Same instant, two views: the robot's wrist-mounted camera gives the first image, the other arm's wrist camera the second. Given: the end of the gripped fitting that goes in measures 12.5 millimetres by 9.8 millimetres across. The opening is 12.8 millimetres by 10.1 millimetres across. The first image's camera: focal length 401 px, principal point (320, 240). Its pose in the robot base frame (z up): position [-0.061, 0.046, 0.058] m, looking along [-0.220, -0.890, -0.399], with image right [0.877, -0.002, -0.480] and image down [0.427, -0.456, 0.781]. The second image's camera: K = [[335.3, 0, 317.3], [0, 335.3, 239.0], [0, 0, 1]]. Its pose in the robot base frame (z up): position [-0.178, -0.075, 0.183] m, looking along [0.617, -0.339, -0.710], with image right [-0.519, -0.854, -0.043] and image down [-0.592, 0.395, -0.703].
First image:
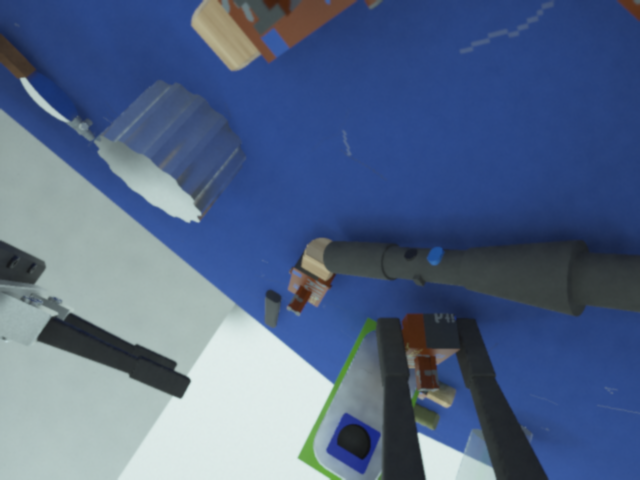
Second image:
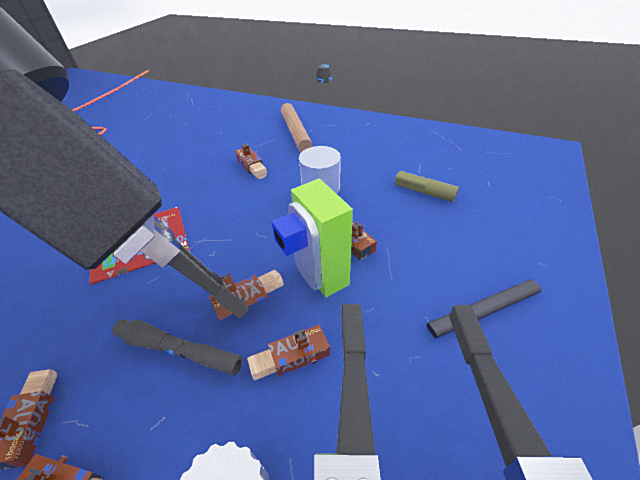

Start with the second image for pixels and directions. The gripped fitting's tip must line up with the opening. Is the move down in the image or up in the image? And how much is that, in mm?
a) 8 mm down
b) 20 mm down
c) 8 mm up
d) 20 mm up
d
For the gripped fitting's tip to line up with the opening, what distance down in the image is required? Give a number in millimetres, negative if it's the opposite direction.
-20
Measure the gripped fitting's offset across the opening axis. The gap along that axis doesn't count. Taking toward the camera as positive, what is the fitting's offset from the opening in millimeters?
-30 mm
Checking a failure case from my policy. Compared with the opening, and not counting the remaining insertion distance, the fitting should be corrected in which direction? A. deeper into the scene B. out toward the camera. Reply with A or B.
B
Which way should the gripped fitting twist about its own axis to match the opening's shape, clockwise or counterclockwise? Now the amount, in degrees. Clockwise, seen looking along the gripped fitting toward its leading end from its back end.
clockwise, 28°
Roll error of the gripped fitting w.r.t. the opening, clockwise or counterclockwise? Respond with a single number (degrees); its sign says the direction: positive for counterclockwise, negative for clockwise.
28
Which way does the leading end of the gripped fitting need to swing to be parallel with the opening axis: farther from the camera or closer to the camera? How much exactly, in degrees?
0°
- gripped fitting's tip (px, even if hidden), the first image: (405, 358)
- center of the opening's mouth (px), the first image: (353, 442)
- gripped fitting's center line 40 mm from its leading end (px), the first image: (430, 333)
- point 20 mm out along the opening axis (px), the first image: (358, 442)
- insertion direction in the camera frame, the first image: [0.00, 0.46, 0.89]
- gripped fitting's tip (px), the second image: (279, 276)
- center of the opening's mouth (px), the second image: (279, 239)
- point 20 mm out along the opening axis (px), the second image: (246, 253)
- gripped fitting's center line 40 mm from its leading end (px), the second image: (219, 305)
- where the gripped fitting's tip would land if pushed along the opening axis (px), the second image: (283, 274)
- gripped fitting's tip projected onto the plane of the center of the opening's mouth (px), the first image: (403, 360)
